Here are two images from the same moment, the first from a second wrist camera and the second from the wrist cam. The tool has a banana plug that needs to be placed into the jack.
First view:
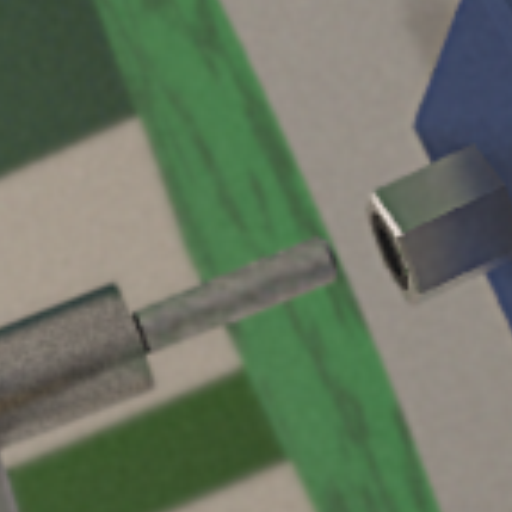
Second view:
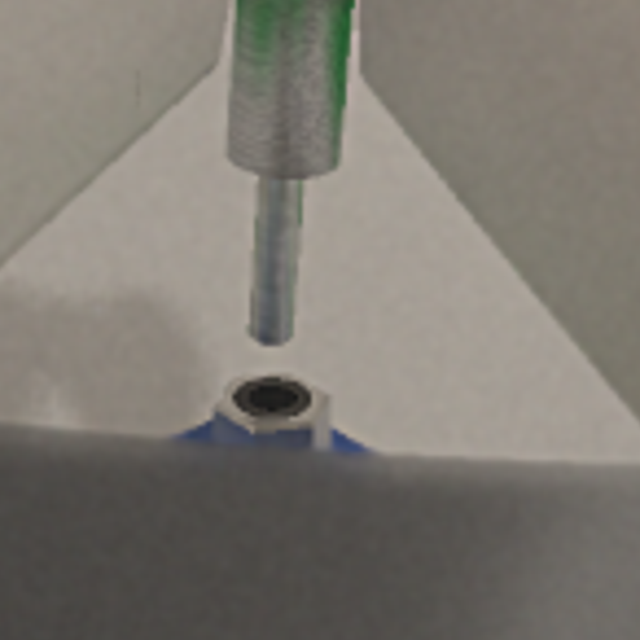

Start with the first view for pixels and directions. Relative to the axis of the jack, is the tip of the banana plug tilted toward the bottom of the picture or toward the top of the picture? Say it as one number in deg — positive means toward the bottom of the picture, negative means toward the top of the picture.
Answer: 2.1
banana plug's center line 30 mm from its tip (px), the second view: (293, 22)
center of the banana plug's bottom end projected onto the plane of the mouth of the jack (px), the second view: (270, 378)
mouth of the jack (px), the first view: (389, 251)
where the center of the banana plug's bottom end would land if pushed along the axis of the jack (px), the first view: (375, 236)
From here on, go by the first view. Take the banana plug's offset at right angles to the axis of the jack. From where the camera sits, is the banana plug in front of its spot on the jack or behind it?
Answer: behind
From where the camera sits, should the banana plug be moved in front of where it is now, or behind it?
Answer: in front
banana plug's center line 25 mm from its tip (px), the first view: (58, 366)
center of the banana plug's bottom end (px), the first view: (331, 256)
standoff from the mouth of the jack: 4.2 mm
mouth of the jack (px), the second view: (272, 398)
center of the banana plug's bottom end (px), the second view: (270, 339)
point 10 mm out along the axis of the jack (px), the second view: (273, 299)
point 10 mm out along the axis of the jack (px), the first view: (281, 300)
